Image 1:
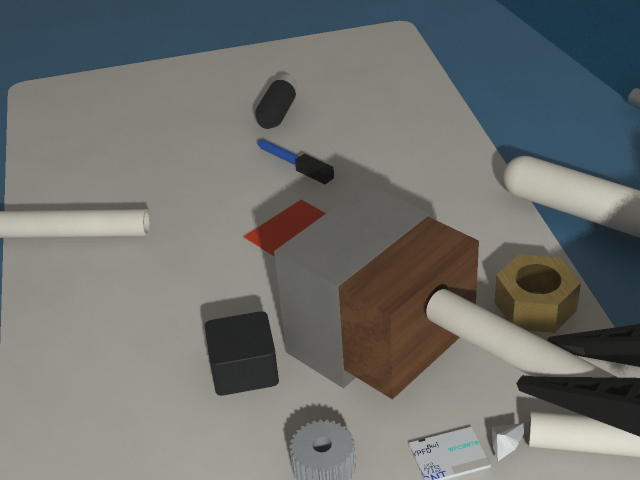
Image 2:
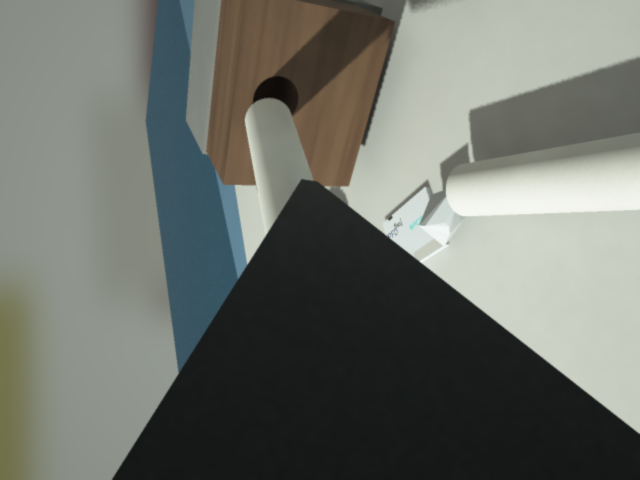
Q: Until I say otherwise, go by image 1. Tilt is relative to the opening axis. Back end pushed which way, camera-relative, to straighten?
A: Away from the camera.
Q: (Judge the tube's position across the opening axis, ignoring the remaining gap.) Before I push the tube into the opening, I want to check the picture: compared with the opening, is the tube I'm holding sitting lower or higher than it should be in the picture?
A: lower
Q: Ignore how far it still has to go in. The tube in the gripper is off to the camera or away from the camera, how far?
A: To the camera, 7 mm.
